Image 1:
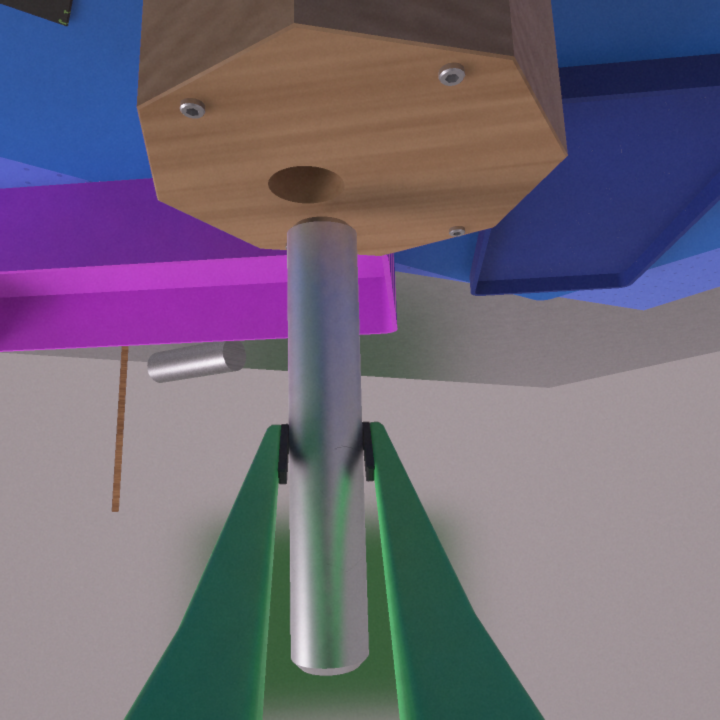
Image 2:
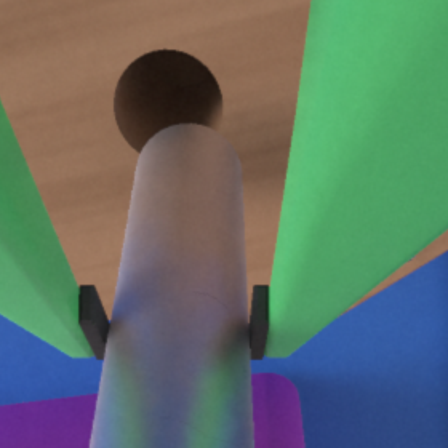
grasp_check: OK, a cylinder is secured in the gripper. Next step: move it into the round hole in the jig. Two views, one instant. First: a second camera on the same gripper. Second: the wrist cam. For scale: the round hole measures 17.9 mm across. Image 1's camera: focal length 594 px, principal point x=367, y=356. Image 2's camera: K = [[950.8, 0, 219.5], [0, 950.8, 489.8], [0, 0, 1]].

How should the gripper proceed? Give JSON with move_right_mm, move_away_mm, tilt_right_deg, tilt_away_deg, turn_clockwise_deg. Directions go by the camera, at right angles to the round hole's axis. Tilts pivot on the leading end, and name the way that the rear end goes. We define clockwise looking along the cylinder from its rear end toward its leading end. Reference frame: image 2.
{"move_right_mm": -4.7, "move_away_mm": -7.5, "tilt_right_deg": -1, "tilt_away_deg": -3, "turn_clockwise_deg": 0}
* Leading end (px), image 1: x=321, y=226
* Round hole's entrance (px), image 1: x=306, y=185
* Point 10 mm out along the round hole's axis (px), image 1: x=306, y=225
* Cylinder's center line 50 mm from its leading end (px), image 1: x=325, y=431
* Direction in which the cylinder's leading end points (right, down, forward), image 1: [-0.03, -0.99, 0.16]
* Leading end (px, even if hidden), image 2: x=189, y=172
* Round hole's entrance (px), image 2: x=168, y=108
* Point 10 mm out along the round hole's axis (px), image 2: x=165, y=127
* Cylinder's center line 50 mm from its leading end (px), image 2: x=179, y=336
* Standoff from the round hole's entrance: 6.6 mm
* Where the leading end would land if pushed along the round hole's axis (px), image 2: x=190, y=158
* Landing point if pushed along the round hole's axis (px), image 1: x=321, y=202
